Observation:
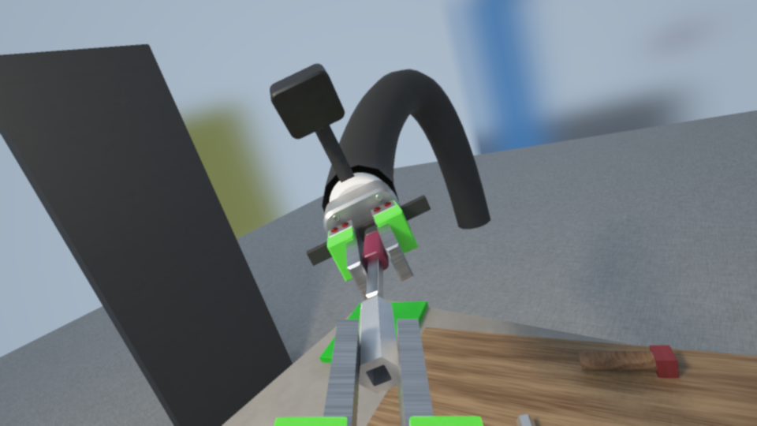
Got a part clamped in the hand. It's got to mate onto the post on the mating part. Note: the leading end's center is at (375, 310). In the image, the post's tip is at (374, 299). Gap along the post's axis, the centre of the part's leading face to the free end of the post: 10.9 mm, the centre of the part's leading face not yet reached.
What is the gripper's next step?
Swing the part's back end 2.3° left and 4.3° to the far side, pivoting on its leading end. Move the part 1 mm left and 2 mm to the far side. Then slide it straight on.
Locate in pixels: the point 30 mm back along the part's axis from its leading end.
(378, 359)
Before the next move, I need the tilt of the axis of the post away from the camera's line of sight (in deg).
35.9°
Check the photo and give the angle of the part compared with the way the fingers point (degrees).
5.5°
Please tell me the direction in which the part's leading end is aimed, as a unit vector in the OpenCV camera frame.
[-0.03, -0.31, 0.95]
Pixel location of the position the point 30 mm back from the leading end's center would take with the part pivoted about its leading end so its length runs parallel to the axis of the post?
(374, 364)
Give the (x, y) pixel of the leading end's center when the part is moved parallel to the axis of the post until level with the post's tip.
(376, 295)
